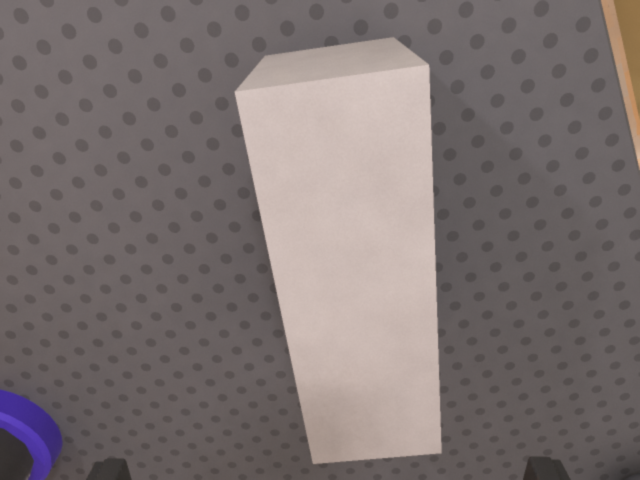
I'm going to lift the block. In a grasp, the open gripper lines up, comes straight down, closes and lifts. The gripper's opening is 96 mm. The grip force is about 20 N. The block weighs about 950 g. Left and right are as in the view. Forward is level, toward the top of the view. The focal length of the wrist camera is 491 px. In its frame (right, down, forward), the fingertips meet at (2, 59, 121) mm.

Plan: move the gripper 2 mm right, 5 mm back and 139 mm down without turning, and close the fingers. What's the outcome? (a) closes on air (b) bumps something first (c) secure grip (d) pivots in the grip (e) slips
c

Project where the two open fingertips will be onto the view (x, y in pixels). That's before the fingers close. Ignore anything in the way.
(234, 239) and (425, 237)
